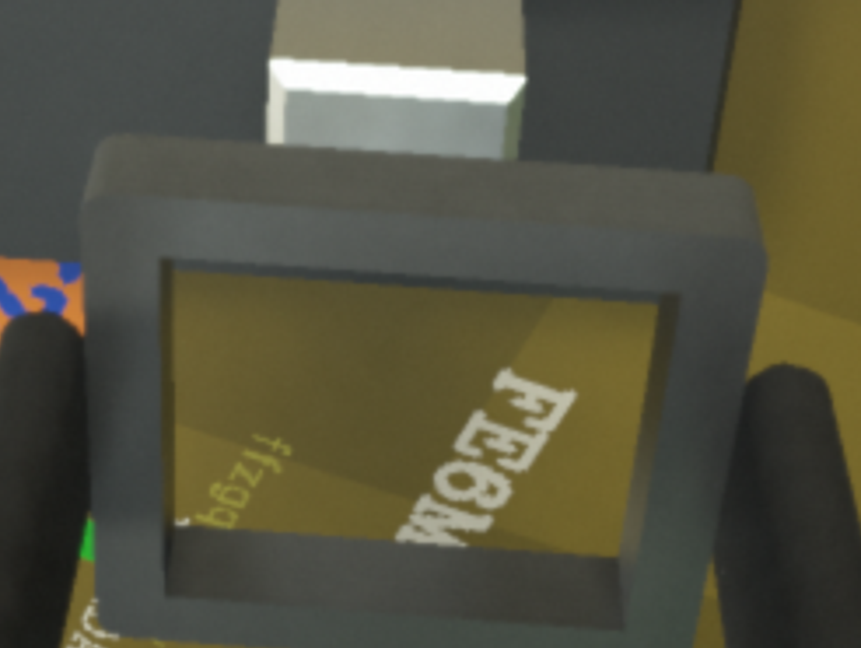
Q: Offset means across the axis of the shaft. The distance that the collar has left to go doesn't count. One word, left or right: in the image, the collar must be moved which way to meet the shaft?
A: left
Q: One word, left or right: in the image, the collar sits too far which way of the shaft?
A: right
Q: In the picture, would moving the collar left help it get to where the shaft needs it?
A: Yes
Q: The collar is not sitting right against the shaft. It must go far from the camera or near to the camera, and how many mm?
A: Near to the camera, by 5 mm.
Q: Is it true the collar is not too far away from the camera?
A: No
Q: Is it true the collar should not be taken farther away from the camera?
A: Yes
